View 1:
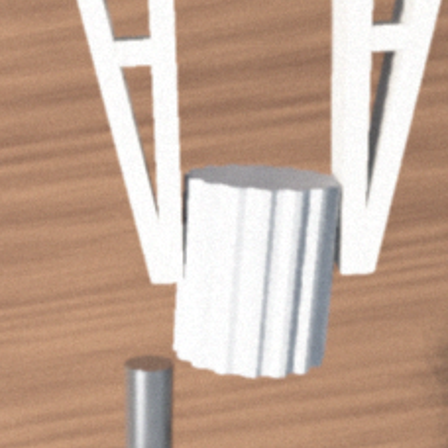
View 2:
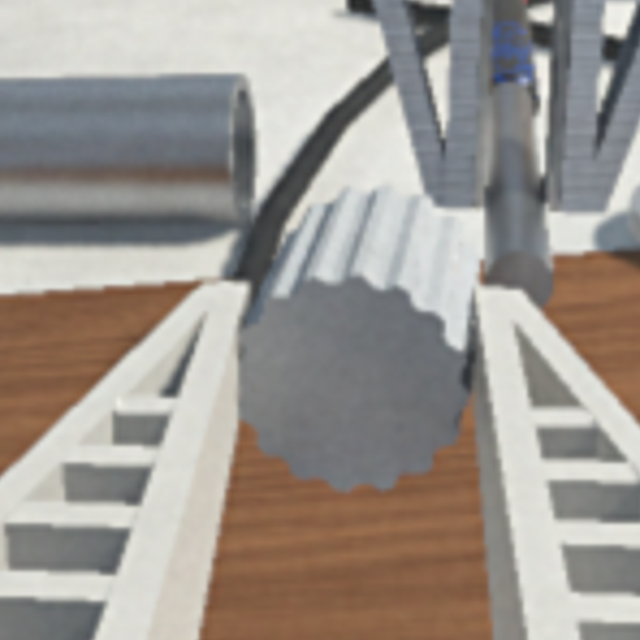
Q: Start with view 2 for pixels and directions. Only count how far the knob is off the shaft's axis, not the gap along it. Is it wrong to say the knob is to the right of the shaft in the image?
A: Yes
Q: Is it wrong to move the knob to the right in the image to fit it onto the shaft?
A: No
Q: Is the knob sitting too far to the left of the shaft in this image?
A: Yes
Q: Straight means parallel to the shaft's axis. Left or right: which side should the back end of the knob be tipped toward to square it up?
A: Right
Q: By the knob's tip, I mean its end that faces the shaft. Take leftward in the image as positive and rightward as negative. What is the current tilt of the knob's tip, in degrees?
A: -3°
